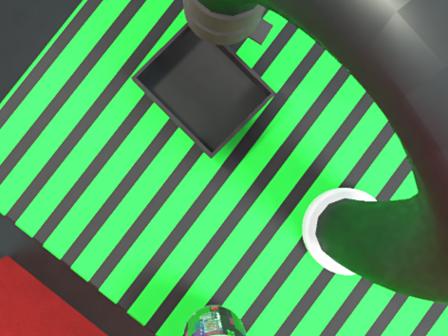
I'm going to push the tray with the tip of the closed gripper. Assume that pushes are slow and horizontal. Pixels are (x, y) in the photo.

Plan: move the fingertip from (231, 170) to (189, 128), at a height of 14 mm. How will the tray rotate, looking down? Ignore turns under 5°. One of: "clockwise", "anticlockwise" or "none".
clockwise
